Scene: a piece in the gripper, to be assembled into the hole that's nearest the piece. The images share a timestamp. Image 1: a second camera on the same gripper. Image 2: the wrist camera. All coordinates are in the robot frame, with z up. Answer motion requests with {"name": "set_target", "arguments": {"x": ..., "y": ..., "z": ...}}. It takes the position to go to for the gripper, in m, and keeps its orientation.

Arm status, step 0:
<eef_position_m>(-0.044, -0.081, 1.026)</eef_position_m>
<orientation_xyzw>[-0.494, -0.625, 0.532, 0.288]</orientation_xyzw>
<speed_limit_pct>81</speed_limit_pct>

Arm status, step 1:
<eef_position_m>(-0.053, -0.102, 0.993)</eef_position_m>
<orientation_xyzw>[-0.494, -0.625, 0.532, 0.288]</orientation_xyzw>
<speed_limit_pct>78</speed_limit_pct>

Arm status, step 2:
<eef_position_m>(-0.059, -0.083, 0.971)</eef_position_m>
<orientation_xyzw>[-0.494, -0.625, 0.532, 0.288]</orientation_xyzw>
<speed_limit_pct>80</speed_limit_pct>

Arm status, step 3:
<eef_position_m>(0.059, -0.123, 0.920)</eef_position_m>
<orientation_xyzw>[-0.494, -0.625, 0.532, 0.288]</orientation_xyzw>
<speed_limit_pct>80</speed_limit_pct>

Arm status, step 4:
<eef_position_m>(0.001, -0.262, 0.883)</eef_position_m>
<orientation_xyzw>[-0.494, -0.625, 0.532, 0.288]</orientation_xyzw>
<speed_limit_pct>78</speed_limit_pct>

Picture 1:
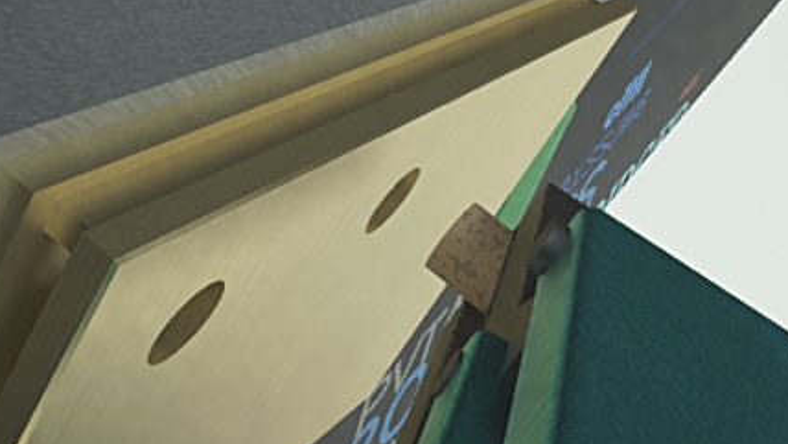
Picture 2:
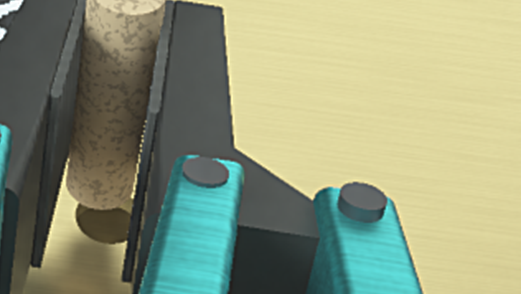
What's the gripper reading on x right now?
0.001
